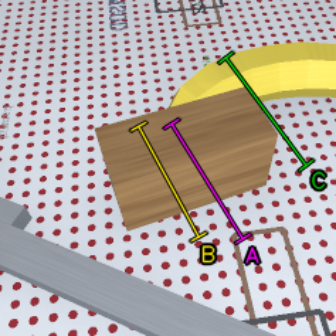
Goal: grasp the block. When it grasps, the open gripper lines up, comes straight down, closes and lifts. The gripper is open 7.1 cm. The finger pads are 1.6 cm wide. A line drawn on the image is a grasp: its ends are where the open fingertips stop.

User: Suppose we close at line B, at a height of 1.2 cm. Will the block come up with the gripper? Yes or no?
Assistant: Yes
